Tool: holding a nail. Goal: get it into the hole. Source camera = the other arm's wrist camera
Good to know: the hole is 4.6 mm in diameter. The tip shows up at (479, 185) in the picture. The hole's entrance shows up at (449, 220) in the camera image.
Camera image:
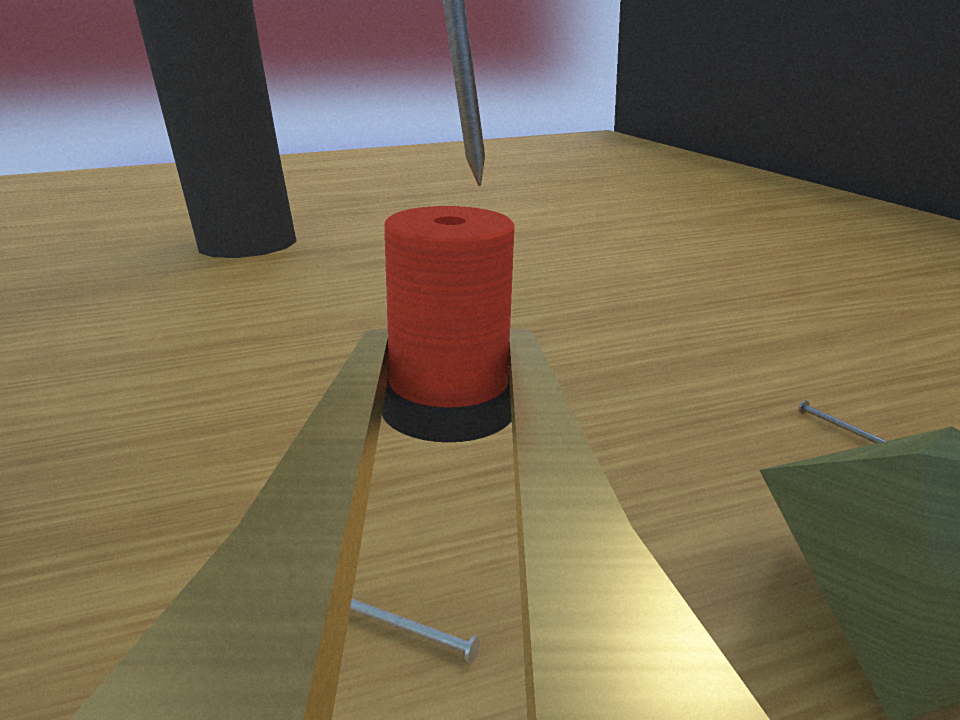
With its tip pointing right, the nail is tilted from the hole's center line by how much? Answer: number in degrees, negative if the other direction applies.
+9
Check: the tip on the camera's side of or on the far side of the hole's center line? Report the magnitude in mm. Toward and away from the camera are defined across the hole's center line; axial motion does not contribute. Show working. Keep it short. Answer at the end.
Tip at (479, 185), hole at (449, 220)
Gap along the axis ≈ 6.1 mm
Pushed straight in, it lands at (478, 230)
Its miss has a component of 9.5 px towards the camera
Scale that way ≈ 1.88 px/mm
Offset = 9.5 / 1.88 = 5.1 mm
Final answer: Camera's side, 5.1 mm
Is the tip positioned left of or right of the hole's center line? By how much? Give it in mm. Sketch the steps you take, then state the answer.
Tip at (479, 185), hole at (449, 220)
Gap along the axis ≈ 6.1 mm
Pushed straight in, it lands at (478, 230)
Its miss has a component of 29.1 px right
Scale that way ≈ 7.23 px/mm
Offset = 29.1 / 7.23 = 4.0 mm
Final answer: Right, 4.0 mm
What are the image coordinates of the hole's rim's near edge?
(449, 224)
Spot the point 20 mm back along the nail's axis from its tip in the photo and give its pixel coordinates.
(456, 21)
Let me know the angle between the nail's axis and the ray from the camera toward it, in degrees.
74°
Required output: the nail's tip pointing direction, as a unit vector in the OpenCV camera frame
[0.14, 0.86, 0.49]
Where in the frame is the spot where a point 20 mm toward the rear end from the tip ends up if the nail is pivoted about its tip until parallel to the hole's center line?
(483, 18)
